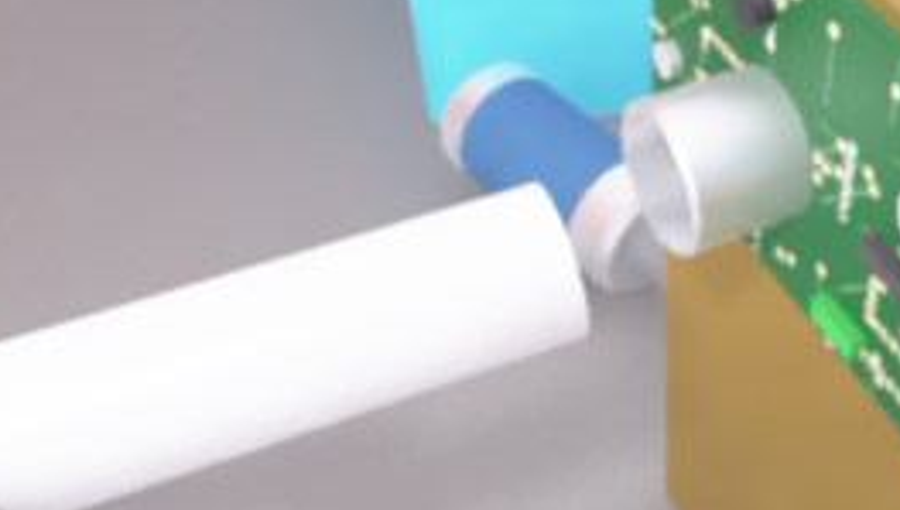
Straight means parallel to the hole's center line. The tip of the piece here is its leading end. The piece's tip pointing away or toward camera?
toward
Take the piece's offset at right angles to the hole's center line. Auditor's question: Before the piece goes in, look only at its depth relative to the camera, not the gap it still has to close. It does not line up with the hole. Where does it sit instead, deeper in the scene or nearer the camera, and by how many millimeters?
Nearer the camera, 17 mm
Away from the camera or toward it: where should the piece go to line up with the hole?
Away from it
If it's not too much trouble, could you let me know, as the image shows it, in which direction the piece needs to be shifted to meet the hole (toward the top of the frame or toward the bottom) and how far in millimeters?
Toward the top of the frame, 5 mm
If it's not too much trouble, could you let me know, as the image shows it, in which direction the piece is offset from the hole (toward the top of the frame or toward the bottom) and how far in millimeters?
Toward the bottom of the frame, 5 mm
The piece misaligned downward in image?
Yes
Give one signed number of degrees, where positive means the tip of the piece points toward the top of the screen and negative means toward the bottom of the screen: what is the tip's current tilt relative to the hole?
-2
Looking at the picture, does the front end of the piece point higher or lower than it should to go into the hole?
lower
